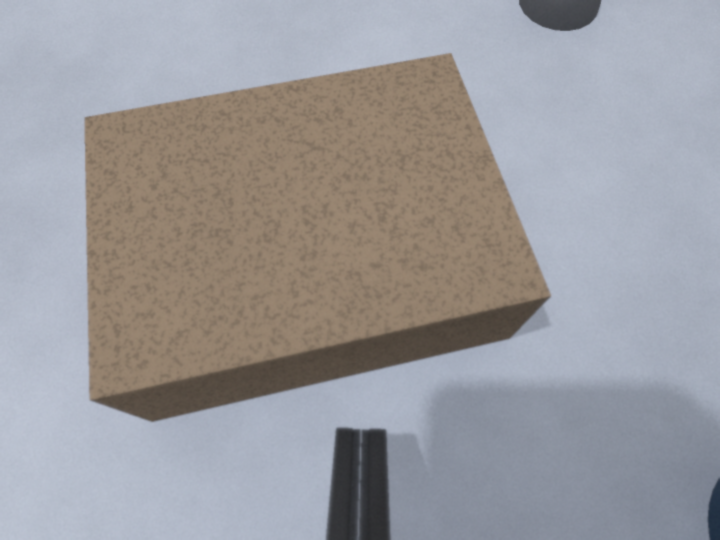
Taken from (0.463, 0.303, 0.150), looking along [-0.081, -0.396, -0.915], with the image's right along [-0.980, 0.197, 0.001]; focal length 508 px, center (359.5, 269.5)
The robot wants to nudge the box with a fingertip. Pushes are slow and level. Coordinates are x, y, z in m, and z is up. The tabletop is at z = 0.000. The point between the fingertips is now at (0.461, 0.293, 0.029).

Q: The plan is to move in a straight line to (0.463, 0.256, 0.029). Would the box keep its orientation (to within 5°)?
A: Yes.
